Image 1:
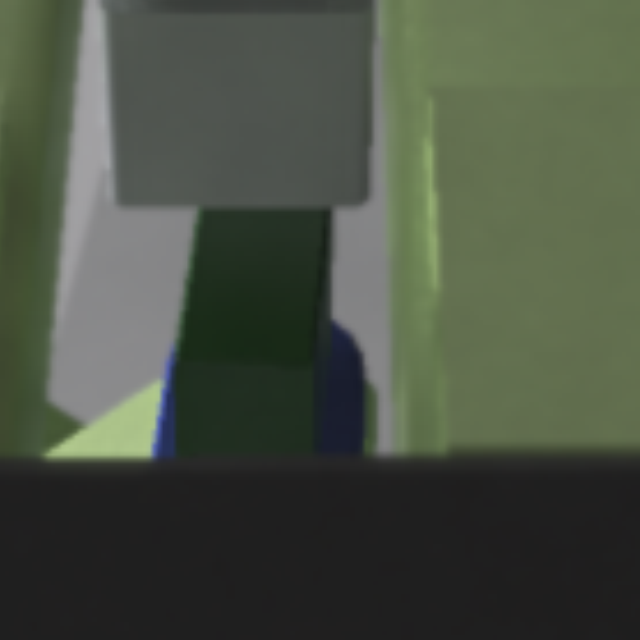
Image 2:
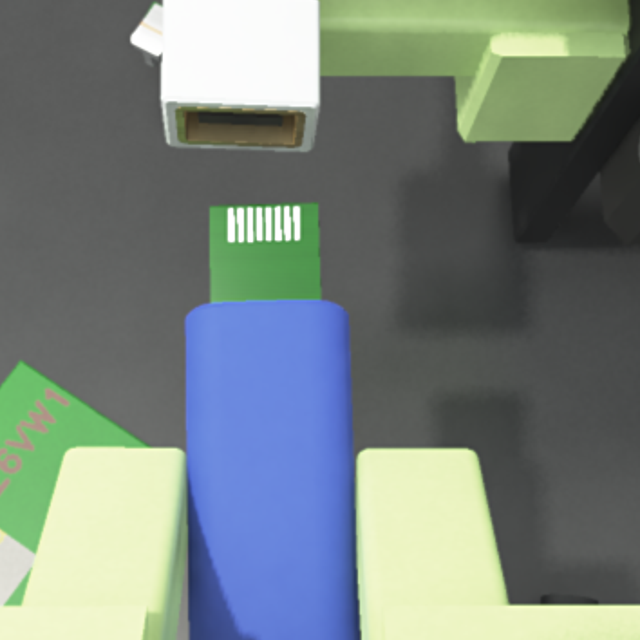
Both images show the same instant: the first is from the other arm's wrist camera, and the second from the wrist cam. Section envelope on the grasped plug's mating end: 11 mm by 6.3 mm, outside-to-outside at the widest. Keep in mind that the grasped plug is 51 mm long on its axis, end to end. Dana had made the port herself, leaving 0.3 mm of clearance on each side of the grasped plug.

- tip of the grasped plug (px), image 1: [255, 269]
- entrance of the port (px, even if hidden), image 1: [242, 82]
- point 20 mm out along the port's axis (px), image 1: [246, 374]
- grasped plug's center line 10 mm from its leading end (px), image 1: [257, 415]
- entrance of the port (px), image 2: [240, 127]
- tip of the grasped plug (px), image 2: [265, 215]
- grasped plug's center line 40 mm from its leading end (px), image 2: [273, 600]
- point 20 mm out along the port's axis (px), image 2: [238, 310]
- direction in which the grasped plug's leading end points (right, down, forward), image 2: [-0.03, -0.98, 0.17]
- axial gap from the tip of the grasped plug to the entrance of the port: 0.0094 m
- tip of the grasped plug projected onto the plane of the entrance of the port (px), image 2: [266, 130]
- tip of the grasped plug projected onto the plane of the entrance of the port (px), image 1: [253, 125]
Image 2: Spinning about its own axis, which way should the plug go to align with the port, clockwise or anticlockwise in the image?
It should go clockwise.
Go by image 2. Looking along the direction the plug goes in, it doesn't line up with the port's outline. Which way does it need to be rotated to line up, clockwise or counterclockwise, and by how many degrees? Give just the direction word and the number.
clockwise 5.0
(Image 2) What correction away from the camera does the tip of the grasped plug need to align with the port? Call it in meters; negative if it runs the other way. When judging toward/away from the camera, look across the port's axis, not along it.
-0.0006
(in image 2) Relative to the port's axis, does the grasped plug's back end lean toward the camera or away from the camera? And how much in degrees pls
away, 0.2°
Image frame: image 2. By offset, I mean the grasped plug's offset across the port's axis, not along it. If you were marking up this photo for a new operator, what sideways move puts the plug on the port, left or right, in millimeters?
Left, 2.7 mm
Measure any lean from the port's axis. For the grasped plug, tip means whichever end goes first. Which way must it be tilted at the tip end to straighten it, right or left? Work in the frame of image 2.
right
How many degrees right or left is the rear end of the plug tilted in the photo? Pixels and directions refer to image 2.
1.7° right.
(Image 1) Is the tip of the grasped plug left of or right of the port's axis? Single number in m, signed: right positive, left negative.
+0.0005
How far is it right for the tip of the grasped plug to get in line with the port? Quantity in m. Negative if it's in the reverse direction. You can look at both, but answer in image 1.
-0.0005
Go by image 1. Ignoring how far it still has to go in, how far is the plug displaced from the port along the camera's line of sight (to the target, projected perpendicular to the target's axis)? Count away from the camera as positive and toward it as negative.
-2.7 mm
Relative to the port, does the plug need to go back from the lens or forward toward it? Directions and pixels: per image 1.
Back from the lens, 2.7 mm.
